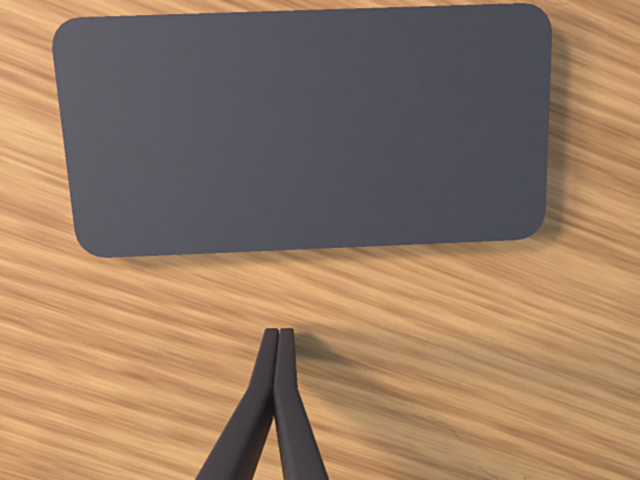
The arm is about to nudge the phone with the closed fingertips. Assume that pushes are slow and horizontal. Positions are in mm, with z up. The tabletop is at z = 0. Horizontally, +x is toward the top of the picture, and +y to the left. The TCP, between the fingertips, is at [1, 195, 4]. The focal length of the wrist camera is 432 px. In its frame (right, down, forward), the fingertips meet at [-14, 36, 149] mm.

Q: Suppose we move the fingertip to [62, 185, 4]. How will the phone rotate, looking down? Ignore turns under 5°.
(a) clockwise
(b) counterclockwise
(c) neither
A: c
